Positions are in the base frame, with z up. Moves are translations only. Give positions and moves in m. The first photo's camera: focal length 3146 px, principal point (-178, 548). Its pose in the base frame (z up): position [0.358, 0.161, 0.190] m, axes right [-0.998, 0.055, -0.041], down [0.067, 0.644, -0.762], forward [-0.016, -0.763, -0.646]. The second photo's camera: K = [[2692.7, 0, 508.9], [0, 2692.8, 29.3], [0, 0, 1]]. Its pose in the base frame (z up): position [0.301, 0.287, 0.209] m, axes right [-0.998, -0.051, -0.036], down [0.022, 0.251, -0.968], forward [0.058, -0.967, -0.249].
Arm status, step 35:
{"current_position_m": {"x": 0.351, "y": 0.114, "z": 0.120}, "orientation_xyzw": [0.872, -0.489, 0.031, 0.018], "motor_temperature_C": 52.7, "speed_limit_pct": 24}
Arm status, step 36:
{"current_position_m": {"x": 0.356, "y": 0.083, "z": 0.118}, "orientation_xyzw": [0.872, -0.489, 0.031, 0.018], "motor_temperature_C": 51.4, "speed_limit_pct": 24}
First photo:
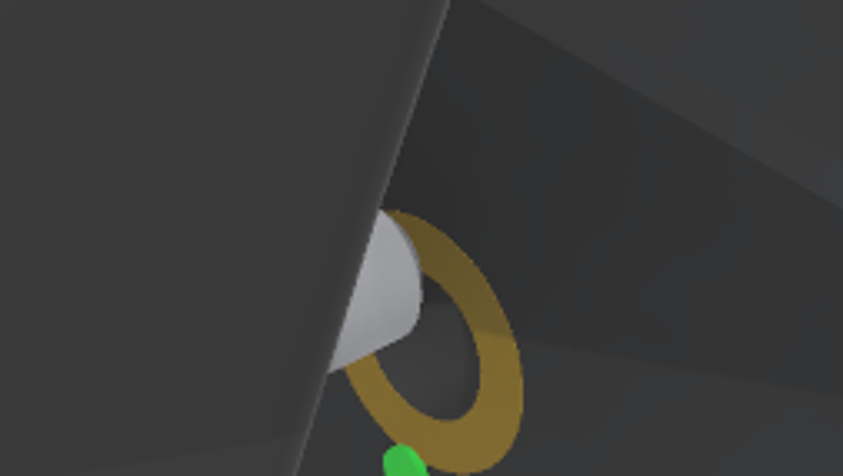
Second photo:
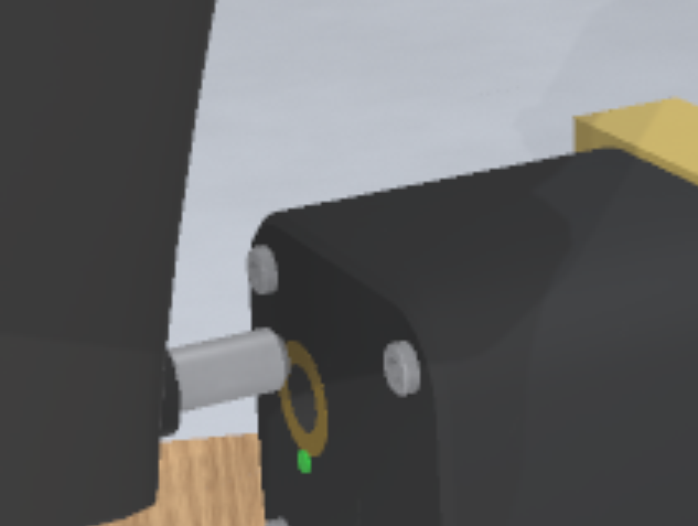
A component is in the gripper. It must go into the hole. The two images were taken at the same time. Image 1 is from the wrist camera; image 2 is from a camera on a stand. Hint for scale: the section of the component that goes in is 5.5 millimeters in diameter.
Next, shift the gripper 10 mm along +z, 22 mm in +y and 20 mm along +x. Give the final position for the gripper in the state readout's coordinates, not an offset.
{"x": 0.376, "y": 0.105, "z": 0.128}
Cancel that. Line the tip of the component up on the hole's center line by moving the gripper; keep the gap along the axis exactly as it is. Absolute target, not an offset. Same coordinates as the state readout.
{"x": 0.356, "y": 0.084, "z": 0.114}
